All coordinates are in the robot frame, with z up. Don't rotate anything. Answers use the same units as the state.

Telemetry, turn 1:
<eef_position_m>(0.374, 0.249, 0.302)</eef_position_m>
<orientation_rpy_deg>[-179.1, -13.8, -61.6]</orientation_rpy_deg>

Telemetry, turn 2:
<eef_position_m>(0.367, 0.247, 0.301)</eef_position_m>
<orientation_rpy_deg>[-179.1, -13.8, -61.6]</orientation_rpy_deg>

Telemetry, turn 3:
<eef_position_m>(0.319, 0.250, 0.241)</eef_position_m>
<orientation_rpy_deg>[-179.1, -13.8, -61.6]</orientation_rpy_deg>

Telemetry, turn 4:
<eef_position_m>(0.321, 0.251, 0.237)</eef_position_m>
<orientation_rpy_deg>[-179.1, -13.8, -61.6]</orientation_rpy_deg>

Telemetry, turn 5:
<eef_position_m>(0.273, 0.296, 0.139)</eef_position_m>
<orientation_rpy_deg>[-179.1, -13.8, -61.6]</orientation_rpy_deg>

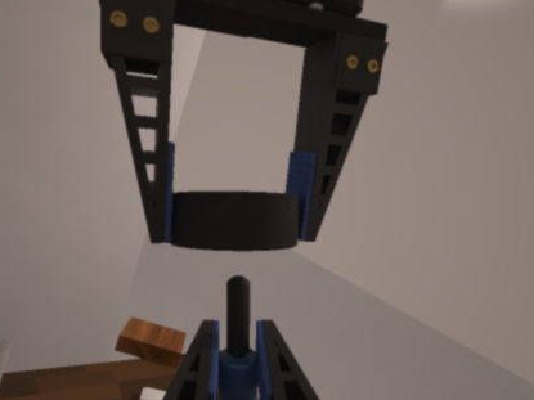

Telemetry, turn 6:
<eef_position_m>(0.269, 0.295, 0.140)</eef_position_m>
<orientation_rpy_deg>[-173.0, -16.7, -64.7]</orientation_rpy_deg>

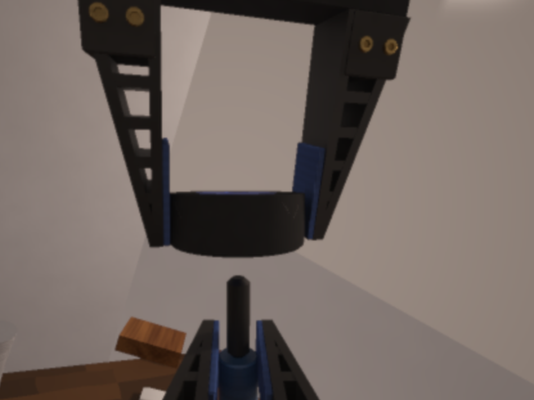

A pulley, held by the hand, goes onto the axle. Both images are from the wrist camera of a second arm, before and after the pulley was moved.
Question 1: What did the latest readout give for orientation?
[-173.0, -16.7, -64.7]
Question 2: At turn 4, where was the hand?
(0.321, 0.251, 0.237)
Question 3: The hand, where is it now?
(0.269, 0.295, 0.140)
